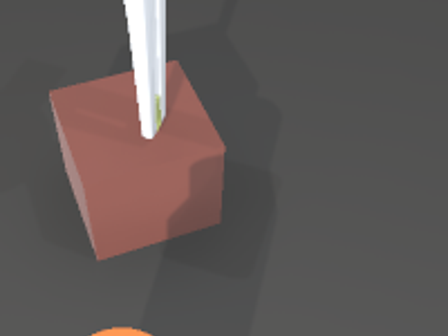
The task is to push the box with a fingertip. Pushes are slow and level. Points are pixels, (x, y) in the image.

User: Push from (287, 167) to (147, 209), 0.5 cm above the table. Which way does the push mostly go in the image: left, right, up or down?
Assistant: left

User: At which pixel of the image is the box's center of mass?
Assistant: (137, 159)

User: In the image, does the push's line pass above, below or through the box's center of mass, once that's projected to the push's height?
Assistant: Below it

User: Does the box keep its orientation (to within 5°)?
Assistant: No
